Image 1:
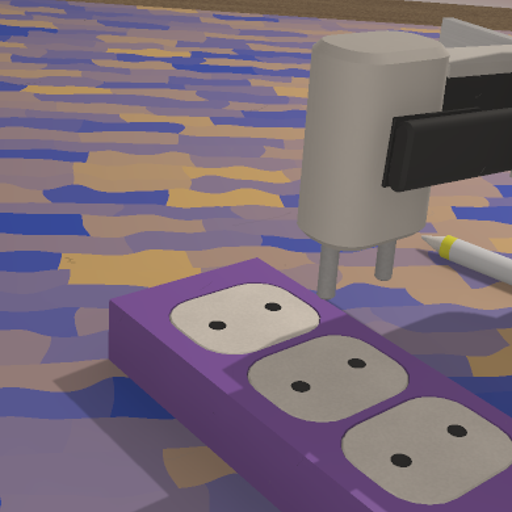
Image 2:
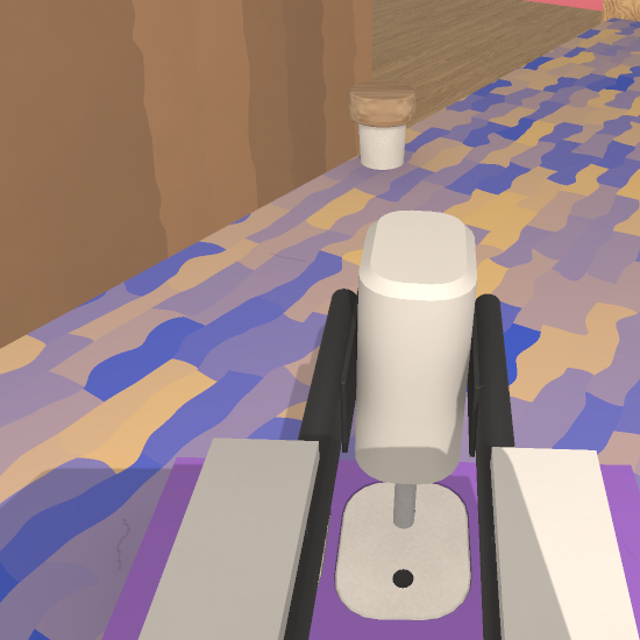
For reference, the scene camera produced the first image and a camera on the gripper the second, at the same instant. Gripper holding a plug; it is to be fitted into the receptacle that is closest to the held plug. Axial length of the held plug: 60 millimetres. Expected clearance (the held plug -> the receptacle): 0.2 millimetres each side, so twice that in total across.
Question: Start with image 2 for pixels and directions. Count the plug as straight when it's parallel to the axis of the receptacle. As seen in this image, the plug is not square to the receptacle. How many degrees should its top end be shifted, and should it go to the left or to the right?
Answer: 2 degrees, to the left
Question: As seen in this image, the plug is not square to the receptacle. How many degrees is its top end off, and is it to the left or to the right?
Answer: 2 degrees, to the right
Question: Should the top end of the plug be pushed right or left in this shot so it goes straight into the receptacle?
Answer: Left.
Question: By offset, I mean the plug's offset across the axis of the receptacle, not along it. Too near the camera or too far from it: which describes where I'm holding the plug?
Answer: Too near the camera.
